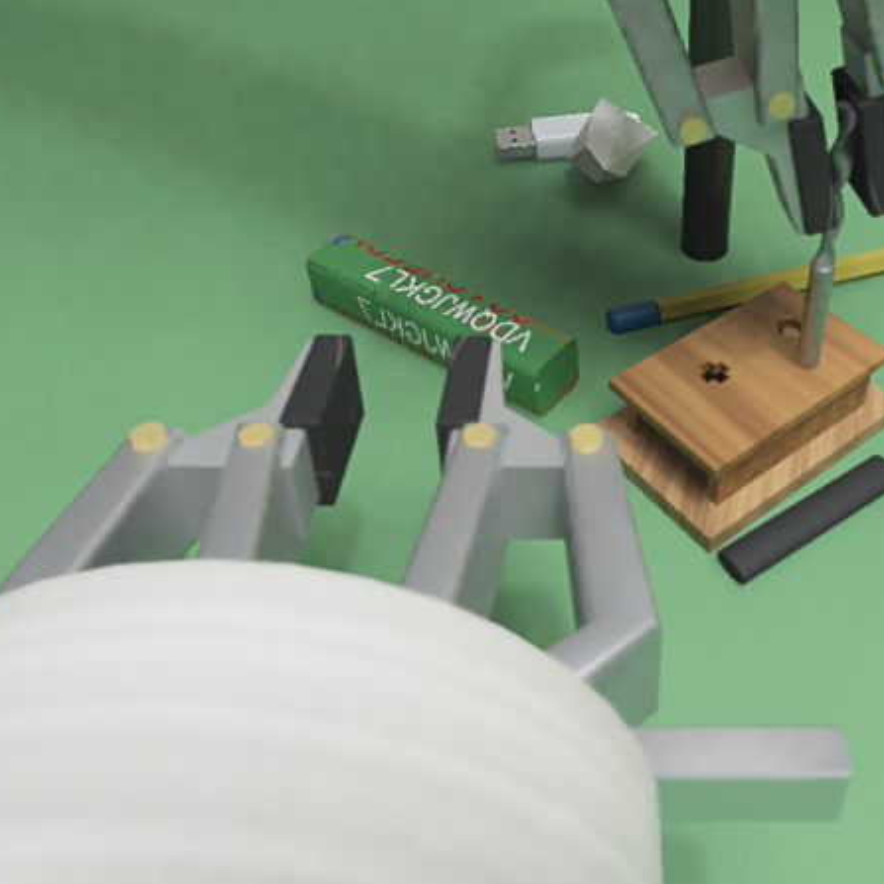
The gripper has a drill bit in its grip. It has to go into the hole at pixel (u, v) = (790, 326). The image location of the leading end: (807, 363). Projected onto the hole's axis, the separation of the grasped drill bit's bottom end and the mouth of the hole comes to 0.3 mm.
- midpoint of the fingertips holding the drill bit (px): (841, 201)
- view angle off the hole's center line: 50°
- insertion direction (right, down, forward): [0.01, 0.75, 0.66]
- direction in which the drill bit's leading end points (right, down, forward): [0.02, 0.72, 0.70]
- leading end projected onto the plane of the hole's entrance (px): (807, 363)
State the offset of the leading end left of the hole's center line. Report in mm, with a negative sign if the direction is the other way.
-5.0
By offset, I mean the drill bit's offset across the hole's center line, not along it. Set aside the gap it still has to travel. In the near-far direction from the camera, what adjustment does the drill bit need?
Move it farther from the camera.
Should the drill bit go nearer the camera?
No
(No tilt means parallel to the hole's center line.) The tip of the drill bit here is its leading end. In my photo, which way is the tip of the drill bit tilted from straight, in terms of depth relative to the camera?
Away from the camera
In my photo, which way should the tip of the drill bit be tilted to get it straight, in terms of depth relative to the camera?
Toward the camera
